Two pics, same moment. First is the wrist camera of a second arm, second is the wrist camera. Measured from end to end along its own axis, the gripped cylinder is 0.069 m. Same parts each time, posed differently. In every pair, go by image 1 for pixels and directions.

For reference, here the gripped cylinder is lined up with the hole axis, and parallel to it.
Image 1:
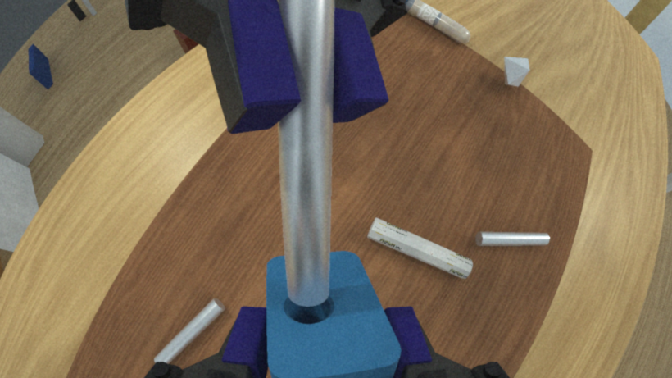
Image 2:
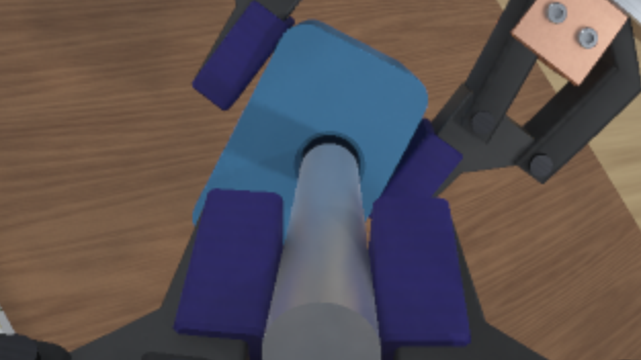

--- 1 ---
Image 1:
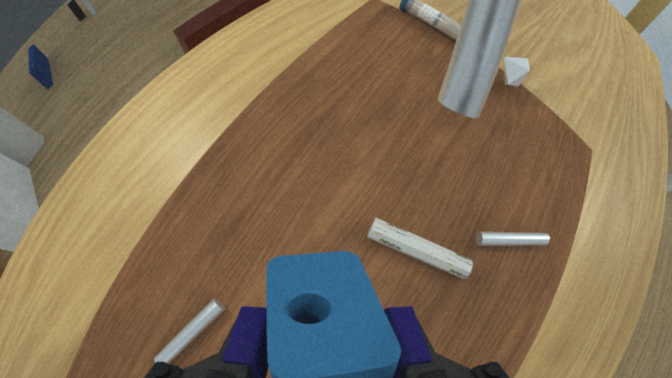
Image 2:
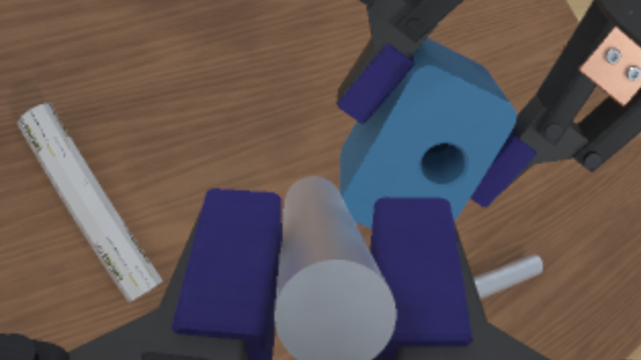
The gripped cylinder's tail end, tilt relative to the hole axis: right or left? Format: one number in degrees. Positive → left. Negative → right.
-12

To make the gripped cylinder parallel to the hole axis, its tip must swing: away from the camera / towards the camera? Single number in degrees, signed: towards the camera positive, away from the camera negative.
15

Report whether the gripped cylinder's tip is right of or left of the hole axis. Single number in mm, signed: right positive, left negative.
31.1

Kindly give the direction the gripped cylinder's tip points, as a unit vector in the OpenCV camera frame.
[-0.15, 0.72, 0.68]

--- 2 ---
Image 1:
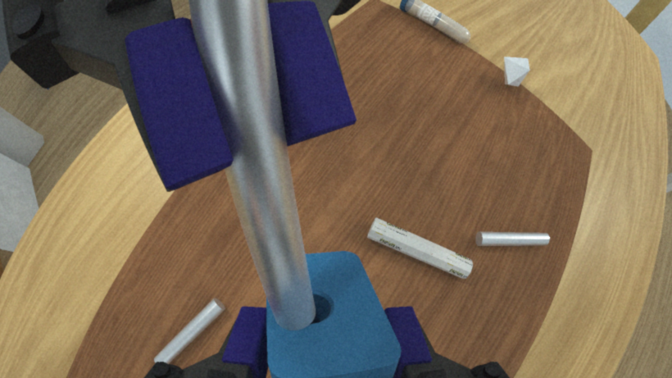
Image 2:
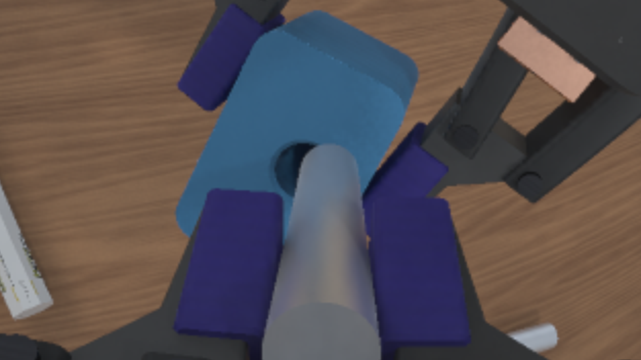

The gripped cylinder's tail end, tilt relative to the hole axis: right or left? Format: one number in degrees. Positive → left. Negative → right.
6

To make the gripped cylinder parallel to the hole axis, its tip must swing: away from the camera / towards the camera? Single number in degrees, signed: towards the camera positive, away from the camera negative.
10

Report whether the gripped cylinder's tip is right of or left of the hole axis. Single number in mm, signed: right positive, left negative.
-3.6

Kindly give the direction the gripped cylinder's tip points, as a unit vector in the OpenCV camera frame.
[0.08, 0.80, 0.60]

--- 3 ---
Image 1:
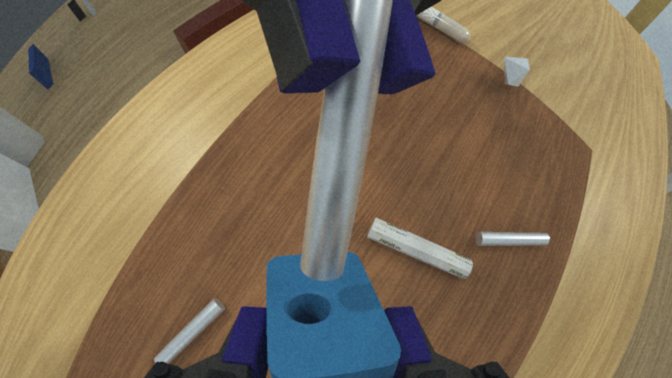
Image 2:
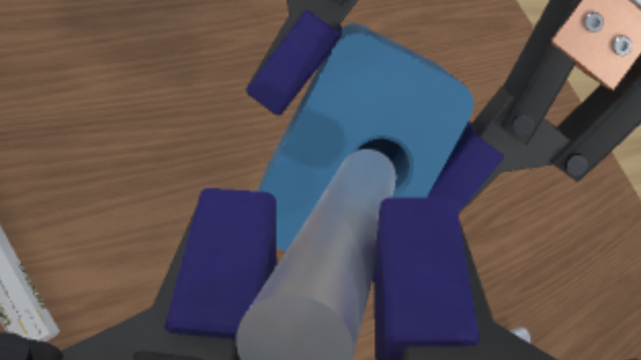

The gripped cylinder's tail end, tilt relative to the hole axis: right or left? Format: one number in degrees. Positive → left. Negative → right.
-8

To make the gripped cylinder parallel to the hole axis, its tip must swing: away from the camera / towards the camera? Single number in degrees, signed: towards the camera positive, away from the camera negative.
-2

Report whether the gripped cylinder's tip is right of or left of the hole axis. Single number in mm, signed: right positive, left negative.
3.3

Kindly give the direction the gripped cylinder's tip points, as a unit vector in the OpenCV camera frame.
[-0.15, 0.91, 0.40]
